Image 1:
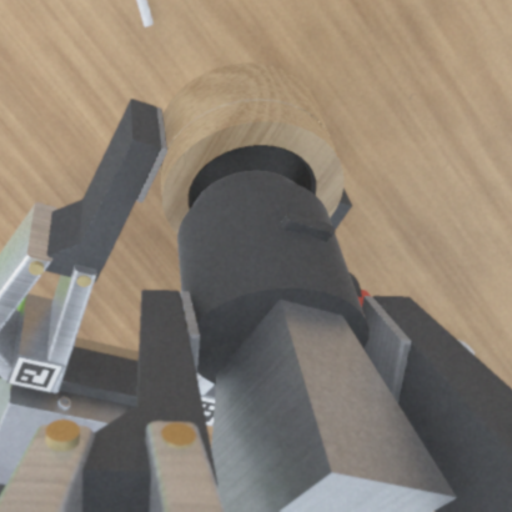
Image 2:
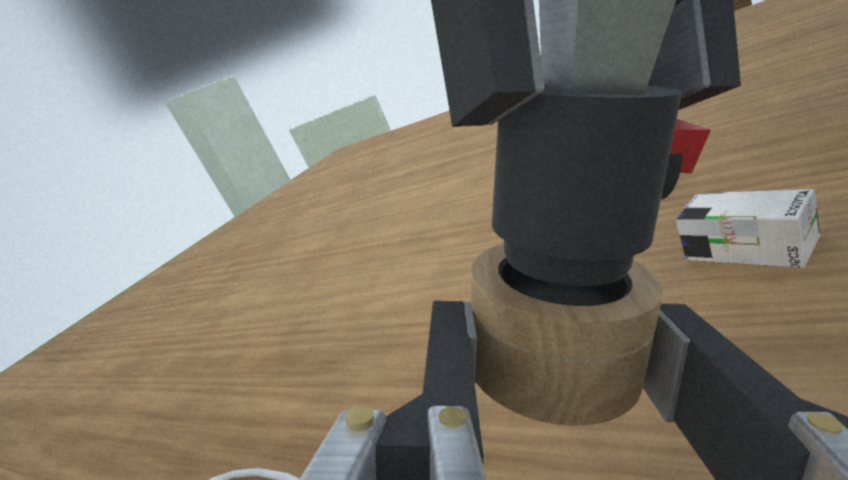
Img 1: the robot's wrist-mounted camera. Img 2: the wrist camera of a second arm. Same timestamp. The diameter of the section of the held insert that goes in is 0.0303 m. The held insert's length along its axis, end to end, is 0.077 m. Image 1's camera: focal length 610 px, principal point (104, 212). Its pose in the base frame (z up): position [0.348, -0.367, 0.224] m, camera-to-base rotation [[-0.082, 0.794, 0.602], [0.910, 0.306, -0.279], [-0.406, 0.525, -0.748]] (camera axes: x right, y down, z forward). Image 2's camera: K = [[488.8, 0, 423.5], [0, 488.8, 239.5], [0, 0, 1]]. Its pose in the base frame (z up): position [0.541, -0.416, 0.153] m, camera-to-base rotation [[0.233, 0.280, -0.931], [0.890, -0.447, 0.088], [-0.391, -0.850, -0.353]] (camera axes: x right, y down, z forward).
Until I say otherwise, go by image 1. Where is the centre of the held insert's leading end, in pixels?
(247, 214)

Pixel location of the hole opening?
(251, 196)

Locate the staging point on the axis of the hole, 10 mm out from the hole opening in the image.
(257, 222)

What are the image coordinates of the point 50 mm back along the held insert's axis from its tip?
(284, 388)

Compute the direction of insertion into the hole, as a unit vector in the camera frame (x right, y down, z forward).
[0.03, -0.67, 0.74]

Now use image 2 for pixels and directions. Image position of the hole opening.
(563, 273)

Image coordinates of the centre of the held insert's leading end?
(565, 258)

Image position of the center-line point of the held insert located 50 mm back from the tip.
(592, 38)

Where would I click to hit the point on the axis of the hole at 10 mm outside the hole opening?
(567, 236)

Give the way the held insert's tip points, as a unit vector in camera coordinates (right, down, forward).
[-0.01, 0.93, 0.38]

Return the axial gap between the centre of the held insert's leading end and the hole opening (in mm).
5.1 mm

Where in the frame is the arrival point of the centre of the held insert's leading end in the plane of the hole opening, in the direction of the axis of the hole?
(562, 277)

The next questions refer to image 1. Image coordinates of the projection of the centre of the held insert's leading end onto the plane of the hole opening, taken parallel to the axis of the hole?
(245, 201)

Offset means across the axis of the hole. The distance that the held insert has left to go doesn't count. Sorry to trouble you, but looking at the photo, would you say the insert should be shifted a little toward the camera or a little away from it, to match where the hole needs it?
toward

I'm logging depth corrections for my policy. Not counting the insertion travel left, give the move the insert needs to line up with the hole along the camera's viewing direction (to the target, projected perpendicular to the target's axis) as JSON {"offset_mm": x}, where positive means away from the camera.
{"offset_mm": -1.4}

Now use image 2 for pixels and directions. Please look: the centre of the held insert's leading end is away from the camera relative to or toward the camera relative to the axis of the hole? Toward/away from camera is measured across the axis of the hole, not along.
Toward
